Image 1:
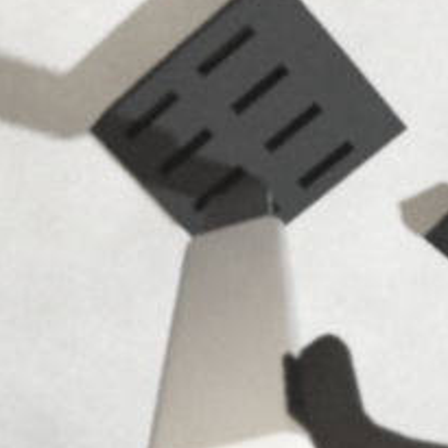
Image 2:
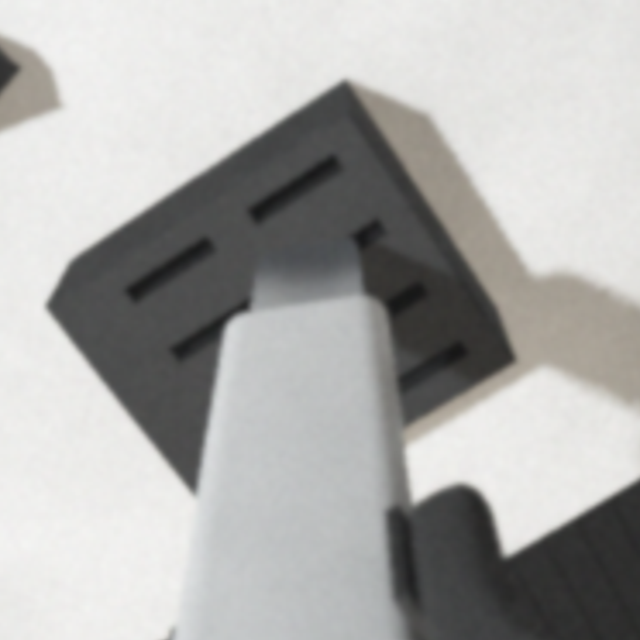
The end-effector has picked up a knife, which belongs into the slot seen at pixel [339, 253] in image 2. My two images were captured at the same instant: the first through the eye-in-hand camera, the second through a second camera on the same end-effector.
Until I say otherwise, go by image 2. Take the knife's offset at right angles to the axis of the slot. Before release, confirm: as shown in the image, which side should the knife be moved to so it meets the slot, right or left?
Right
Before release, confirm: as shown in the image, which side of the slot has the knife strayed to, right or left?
Left
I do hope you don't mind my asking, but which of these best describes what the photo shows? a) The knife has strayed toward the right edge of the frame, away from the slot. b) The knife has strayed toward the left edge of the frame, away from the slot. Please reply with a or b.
b
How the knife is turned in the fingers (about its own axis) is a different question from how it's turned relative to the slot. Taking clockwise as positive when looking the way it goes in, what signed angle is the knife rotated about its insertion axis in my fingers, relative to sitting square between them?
23.8°
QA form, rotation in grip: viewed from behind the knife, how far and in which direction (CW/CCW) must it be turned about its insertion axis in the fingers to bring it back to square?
23.8° CCW
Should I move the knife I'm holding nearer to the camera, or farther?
I should move it farther.
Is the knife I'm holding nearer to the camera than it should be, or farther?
It's nearer than it should be.
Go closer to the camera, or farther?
Farther.
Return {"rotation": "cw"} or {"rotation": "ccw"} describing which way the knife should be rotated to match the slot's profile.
{"rotation": "ccw"}
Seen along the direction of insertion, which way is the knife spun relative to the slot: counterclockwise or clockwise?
It's spun clockwise.
